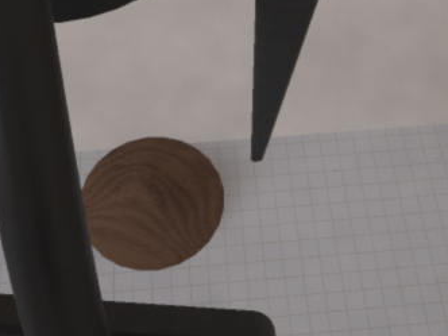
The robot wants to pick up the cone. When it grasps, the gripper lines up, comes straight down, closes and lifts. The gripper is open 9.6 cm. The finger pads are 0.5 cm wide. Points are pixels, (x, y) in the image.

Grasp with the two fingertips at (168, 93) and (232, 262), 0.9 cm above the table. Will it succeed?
No.
